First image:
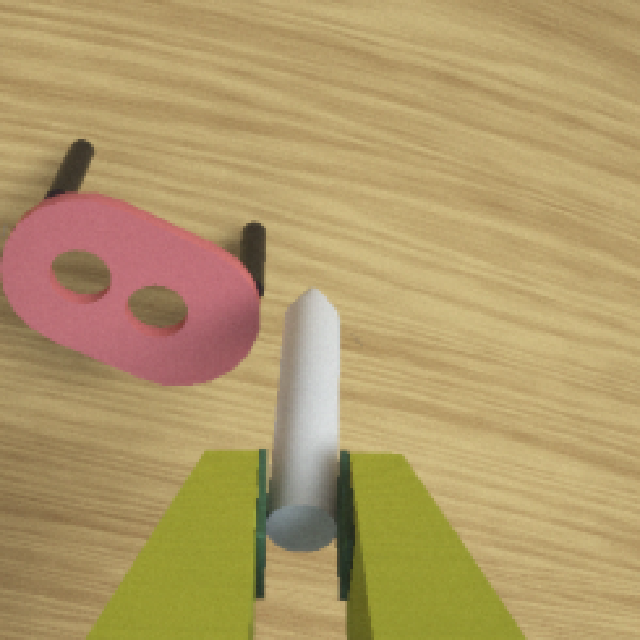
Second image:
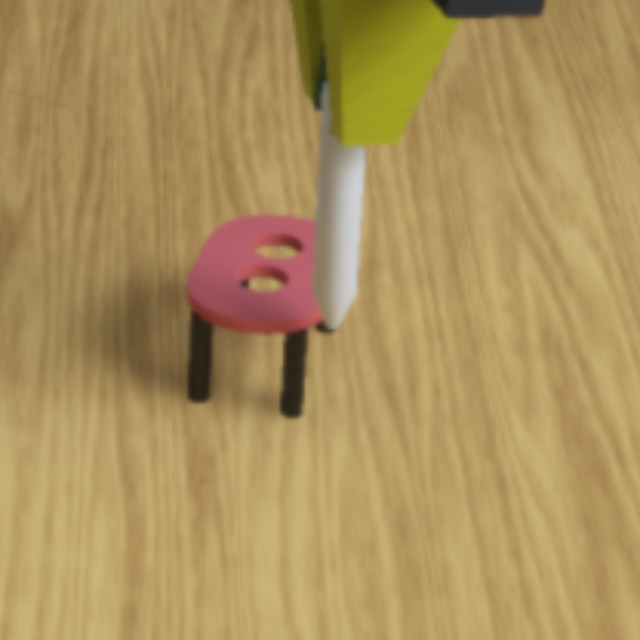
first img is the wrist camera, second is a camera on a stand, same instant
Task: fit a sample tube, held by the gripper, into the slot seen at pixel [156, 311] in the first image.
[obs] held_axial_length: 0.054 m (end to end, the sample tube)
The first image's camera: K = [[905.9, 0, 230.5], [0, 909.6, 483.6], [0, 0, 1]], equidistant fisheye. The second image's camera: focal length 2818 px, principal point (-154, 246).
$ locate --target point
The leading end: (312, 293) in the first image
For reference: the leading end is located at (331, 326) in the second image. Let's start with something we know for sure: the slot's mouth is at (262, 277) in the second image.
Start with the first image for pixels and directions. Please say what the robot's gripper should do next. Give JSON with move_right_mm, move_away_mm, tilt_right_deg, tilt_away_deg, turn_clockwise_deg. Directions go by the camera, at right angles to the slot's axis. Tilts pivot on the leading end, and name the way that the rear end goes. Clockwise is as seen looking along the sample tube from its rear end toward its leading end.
{"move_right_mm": -26.7, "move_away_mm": 8.9, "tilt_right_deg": 2, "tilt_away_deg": 0, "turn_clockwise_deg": 0}
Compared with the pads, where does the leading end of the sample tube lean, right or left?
right
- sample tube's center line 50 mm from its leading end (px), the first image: (302, 507)
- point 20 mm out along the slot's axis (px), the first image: (142, 382)
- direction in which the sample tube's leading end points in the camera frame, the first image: [0.09, -0.71, 0.70]
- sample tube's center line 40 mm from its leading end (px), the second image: (342, 150)
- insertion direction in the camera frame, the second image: [0.02, 0.88, 0.48]
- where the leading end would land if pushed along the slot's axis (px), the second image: (331, 338)
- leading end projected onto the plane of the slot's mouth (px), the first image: (312, 283)
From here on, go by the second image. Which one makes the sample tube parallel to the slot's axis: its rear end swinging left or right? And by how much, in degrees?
right, 1 degree
